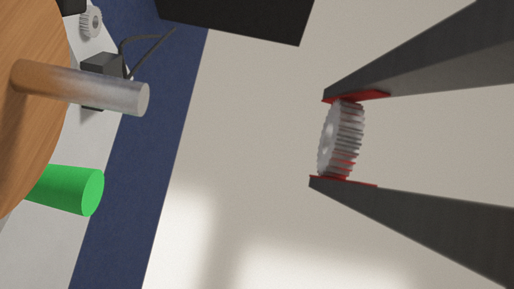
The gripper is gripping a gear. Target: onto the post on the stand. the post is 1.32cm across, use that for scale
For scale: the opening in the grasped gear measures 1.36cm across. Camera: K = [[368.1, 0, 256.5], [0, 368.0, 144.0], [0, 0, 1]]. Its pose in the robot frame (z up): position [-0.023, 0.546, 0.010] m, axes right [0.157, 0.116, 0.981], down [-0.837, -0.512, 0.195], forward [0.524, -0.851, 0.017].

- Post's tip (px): x=143, y=100
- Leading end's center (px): x=327, y=137
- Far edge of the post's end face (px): x=148, y=101
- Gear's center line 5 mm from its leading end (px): x=339, y=139
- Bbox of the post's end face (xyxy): [137, 83, 149, 116]
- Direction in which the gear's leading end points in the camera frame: [-0.98, -0.22, -0.03]
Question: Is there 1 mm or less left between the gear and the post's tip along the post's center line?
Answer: No
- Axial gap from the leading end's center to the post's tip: 73 mm
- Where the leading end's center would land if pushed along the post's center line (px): x=144, y=100
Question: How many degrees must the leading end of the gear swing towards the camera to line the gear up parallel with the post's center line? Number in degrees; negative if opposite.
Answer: 0
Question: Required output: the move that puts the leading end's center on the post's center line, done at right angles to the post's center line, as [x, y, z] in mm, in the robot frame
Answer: [-0.4, 0.9, 0.0]
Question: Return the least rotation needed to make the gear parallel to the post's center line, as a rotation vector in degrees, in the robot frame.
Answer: [-1, 1, 0]
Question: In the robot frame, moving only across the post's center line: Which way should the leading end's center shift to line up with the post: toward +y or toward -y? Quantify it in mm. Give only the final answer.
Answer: 1 mm +y
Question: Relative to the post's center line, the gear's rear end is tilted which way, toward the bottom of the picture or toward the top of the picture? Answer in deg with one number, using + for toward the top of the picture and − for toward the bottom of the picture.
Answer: -1
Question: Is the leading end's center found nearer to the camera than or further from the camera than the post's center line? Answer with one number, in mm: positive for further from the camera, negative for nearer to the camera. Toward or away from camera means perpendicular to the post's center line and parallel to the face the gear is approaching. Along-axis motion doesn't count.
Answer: 1
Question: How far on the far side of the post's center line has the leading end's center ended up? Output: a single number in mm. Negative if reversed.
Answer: 1
